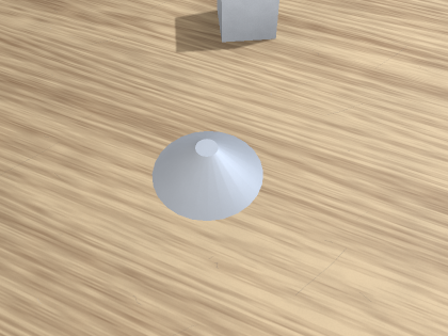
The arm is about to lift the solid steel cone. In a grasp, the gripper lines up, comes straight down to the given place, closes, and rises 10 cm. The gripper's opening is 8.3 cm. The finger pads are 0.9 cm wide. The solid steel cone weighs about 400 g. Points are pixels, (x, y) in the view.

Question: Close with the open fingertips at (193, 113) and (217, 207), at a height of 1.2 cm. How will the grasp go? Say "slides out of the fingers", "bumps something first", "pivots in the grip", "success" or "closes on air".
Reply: slides out of the fingers
